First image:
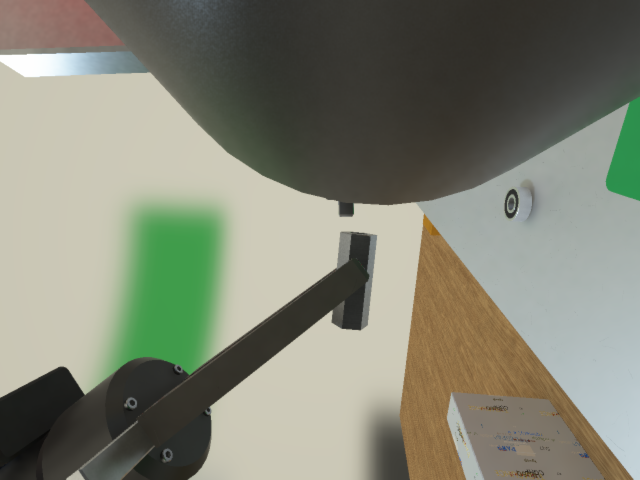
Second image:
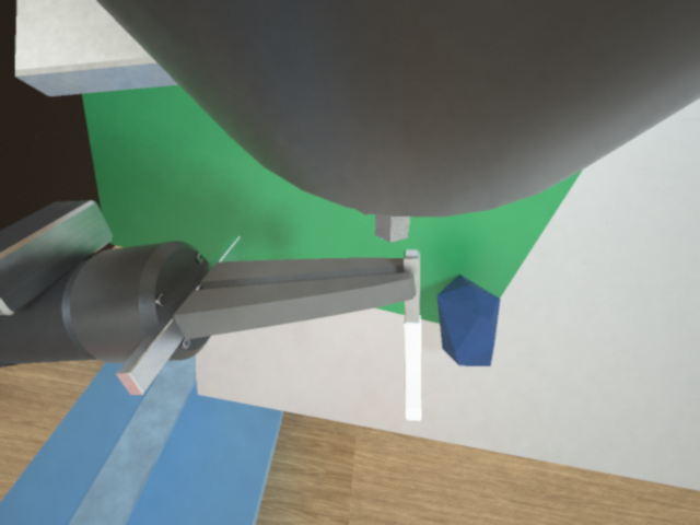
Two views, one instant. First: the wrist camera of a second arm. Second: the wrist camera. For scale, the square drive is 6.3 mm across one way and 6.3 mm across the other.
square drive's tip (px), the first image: [346, 216]
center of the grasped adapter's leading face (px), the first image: [358, 233]
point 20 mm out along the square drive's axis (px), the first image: [347, 264]
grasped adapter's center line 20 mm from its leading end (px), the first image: [353, 282]
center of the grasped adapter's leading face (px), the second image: [392, 232]
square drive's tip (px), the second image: [411, 252]
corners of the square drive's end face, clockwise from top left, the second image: [405, 249], [418, 249], [418, 256], [404, 256]
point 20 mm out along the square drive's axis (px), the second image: [411, 206]
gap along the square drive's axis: 7.0 mm
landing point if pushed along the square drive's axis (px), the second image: [392, 247]
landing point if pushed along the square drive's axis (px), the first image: [358, 215]
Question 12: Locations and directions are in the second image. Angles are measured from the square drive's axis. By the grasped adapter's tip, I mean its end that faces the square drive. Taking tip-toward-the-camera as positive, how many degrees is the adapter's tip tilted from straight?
-7 degrees
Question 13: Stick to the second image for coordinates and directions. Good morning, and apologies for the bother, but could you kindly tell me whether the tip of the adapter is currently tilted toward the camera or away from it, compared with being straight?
Away
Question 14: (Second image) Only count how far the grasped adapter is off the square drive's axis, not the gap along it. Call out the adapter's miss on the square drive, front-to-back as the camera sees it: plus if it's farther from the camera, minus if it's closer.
+4.9 mm
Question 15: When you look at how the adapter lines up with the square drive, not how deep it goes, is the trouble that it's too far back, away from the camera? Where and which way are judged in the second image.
Yes
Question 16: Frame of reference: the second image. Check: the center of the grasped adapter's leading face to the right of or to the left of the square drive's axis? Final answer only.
left
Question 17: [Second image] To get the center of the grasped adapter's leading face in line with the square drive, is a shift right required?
yes
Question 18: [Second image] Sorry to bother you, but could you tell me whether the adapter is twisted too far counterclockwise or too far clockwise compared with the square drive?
Clockwise
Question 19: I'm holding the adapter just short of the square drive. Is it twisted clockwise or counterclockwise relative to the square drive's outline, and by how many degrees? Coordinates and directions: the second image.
Clockwise, 3 degrees.
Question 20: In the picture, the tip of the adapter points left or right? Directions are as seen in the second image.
left
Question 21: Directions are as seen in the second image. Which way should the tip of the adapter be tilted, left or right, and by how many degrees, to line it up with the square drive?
Right, 4 degrees
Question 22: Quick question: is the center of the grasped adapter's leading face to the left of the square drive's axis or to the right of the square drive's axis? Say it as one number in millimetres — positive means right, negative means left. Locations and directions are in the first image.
+5.0
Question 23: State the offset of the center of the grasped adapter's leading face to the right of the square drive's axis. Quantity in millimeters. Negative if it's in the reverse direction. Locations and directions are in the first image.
+5.0
